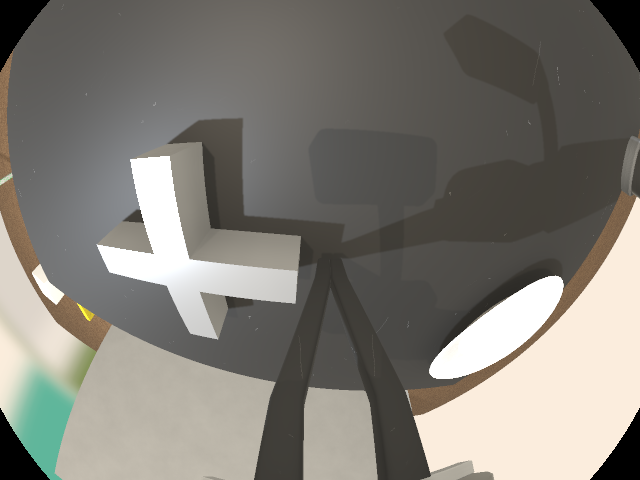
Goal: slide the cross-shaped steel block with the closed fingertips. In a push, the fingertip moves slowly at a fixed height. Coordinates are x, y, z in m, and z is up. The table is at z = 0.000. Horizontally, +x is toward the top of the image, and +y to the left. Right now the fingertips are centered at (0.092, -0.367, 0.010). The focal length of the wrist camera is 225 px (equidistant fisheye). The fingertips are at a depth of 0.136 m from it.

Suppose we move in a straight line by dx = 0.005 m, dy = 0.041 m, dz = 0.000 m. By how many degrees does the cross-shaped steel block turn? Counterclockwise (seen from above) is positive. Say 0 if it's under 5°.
0

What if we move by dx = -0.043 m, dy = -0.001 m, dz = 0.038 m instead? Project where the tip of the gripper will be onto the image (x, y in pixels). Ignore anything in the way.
(332, 355)

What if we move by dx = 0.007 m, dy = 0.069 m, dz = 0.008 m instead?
(215, 264)
